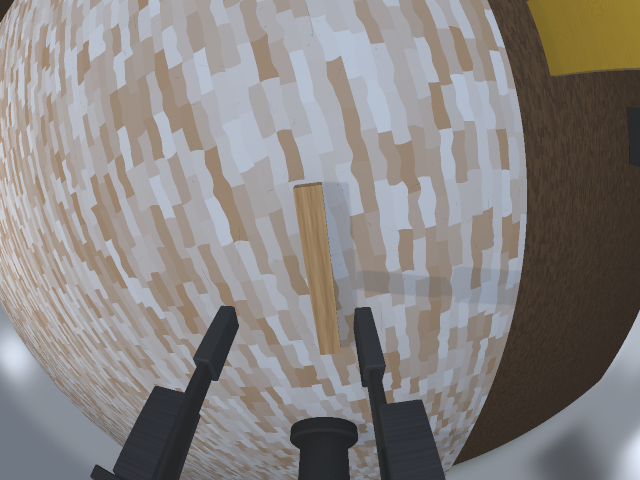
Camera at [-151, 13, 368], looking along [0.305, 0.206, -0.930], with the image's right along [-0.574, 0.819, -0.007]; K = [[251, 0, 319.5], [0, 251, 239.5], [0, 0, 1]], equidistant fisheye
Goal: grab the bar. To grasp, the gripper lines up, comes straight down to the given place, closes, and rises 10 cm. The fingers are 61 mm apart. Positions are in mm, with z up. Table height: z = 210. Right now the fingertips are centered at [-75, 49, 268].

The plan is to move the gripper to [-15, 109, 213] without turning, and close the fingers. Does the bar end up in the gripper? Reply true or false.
false

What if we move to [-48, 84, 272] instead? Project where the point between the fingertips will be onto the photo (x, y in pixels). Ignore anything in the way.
[319, 376]

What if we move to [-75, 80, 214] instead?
[337, 291]

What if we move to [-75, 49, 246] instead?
[297, 294]

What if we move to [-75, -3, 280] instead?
[194, 278]
